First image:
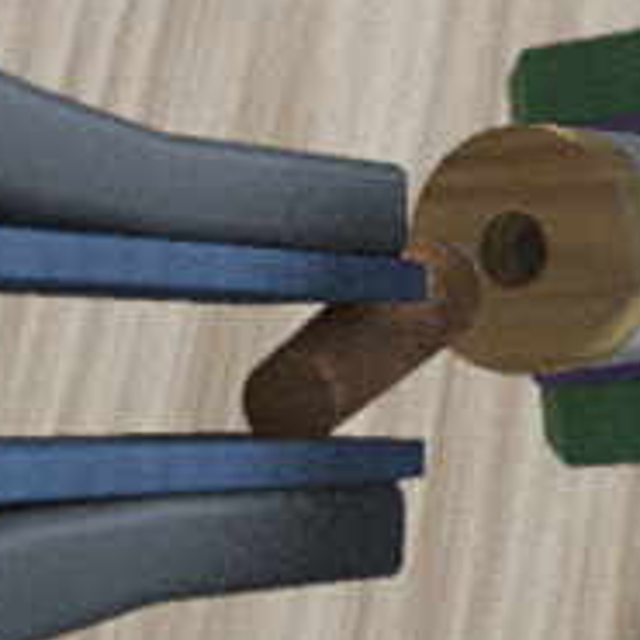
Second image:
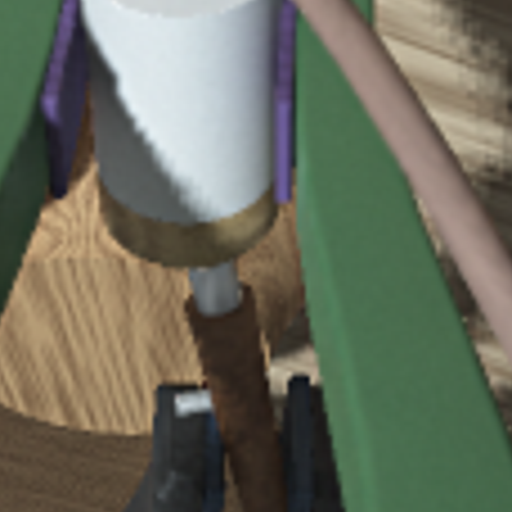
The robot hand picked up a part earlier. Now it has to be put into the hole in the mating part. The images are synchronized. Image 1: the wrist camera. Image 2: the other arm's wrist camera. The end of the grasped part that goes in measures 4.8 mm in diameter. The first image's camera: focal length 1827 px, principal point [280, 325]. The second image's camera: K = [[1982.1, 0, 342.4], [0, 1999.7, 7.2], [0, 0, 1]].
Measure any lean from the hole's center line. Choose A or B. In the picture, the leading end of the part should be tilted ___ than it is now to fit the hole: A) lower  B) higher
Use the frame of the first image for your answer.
A

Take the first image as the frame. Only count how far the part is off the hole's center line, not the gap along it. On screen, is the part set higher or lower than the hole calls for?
lower

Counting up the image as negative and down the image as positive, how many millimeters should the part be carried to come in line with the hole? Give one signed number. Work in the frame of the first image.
-2 mm

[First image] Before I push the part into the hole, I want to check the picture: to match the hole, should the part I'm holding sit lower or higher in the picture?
higher

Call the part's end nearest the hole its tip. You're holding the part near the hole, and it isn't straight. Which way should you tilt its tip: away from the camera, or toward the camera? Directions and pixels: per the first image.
toward
